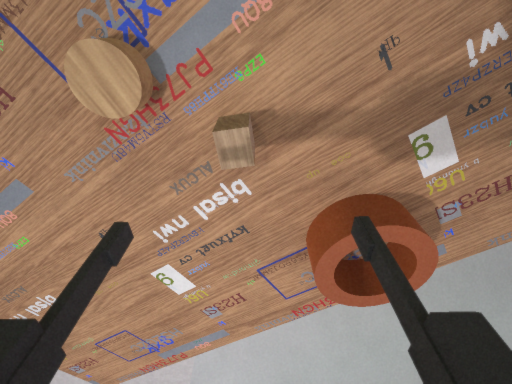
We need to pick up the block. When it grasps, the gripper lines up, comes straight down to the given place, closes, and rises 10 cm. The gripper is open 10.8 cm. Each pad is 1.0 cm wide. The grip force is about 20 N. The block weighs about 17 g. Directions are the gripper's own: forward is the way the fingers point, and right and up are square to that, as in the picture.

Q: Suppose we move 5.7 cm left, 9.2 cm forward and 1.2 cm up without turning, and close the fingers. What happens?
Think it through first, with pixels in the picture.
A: Open fingertips: (104, 141) and (242, 137)
Their height above the table: 2.1 cm
Way in: a finger hits the block at (243, 138).
Answer: A finger hits the block on the way in.
